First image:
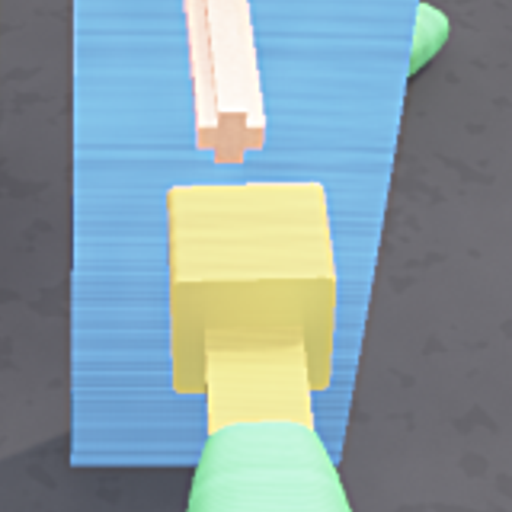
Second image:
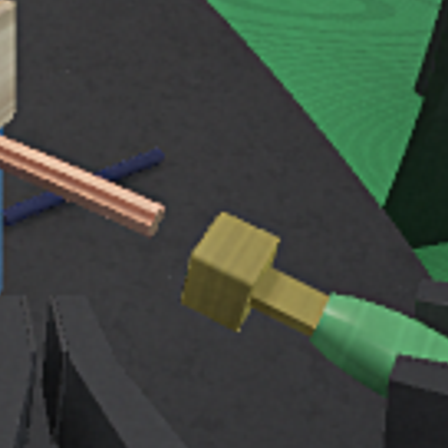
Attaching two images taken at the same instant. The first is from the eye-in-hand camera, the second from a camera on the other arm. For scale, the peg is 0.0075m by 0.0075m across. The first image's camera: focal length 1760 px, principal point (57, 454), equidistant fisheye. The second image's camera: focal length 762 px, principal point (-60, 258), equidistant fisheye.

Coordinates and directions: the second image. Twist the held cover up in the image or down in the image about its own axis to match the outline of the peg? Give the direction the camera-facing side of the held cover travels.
Up

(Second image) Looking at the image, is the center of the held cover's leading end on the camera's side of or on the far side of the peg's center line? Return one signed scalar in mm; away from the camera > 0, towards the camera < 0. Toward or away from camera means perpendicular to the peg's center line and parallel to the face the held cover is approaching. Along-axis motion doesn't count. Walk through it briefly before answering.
The second image: leading end at (200, 257), peg at (156, 222)
The first image: leading end at (244, 241), peg at (231, 137)
Let g be the gap along the axis, d the offset away from the second image's camera, and s the offset downward in the second image
s ≈ 2.9 mm
In the second image it looks 12.7 mm out along the axis: 0.97 g + 0.25 d = 12.7
In the first image it looks 0.2 mm across the axis (right is positive): 0.62 d - 0.79 s = 0.2
Solving: g = 12.1 mm, d = 4.0 mm
So: 4.0

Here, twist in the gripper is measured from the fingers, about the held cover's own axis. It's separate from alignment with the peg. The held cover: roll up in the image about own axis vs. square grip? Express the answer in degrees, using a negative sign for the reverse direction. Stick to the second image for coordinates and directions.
-4

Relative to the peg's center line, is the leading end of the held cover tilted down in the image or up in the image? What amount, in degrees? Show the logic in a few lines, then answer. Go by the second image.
Leading end at (200, 257)
30 mm back along its center line: (317, 315)
If it were straight, that would be at (318, 314)
The difference has a component of 1.7 px down in the image
At about 4.59 px/mm, that's 1.7 / 4.59 = 0.4 mm
Its tail end leans asin(0.4 / 30) = 1° that way, so its leading end points up in the image
So: Up, 1°

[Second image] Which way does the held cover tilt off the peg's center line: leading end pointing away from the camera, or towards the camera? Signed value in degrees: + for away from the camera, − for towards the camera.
1

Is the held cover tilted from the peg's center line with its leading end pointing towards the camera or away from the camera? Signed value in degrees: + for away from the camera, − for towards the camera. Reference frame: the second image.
1
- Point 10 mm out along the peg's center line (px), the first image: (237, 195)
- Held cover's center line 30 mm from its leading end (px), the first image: (261, 446)
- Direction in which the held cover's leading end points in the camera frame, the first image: [0.02, -0.76, 0.65]
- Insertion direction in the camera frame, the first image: [0.00, -0.76, 0.65]
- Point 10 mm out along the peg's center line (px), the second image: (195, 240)
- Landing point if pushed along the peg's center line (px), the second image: (155, 235)
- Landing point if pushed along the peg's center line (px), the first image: (236, 170)
